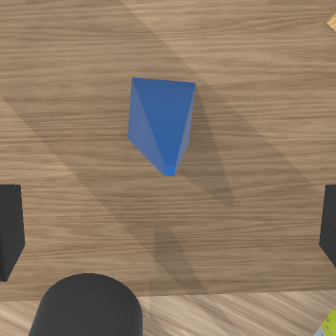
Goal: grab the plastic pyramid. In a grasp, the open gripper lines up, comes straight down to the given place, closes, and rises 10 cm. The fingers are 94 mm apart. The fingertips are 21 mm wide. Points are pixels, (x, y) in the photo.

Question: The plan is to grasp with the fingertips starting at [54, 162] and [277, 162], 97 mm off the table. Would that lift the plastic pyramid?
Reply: Yes.
